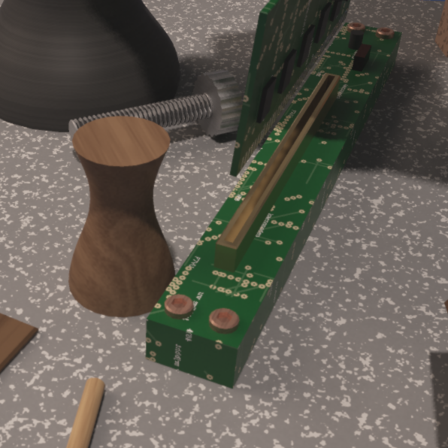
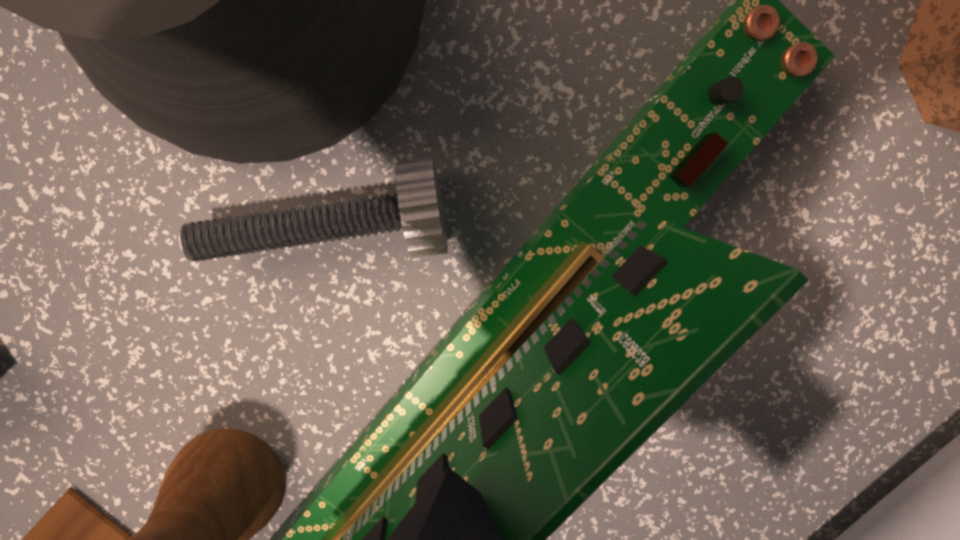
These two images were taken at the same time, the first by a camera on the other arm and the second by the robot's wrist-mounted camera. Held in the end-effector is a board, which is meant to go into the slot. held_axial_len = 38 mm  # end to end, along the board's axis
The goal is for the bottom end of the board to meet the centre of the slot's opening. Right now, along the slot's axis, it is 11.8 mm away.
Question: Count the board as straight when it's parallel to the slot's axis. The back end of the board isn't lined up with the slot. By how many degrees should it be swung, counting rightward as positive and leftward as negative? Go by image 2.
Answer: -2°
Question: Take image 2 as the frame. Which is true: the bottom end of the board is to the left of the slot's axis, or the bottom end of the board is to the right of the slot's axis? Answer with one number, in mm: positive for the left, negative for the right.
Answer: -3.8
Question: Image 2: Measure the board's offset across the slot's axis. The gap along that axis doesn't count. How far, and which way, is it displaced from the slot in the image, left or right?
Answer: 3.8 mm right
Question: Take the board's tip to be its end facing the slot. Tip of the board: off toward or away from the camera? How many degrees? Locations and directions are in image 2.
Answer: Toward, 5°
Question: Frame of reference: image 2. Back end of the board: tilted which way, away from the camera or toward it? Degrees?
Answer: Away from the camera, 5°
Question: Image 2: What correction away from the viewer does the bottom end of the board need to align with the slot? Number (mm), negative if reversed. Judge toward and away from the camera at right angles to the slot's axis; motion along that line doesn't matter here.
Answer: 9.4
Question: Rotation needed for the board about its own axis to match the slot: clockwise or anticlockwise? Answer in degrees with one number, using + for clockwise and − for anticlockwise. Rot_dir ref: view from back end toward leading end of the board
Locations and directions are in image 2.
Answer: -1
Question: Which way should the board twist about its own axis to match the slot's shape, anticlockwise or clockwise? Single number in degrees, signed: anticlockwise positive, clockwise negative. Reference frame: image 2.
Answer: 1
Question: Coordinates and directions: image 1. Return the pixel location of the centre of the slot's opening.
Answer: [288, 145]
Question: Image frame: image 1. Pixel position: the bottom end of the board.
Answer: [295, 85]
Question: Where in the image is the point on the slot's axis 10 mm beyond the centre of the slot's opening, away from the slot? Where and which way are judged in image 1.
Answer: [293, 110]
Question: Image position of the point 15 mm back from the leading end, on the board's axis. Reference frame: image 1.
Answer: [308, 32]
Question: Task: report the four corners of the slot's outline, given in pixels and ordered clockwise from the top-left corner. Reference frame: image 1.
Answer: [326, 77], [333, 78], [235, 238], [226, 235]
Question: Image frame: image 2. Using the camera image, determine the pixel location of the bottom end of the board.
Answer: [461, 415]
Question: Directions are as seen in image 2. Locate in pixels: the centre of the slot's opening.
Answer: [439, 435]
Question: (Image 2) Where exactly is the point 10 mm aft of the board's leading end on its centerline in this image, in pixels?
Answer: [463, 447]
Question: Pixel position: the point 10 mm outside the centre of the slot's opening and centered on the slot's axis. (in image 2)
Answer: [436, 460]
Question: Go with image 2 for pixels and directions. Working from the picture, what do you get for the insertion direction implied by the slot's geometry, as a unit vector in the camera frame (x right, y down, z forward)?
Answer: [-0.02, -0.14, 0.99]
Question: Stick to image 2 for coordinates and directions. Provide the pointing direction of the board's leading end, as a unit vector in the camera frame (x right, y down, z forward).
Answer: [-0.06, -0.23, 0.97]
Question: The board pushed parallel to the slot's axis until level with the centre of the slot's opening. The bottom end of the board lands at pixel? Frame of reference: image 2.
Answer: [462, 389]
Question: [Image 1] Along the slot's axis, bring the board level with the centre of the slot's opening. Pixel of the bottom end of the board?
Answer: [289, 126]
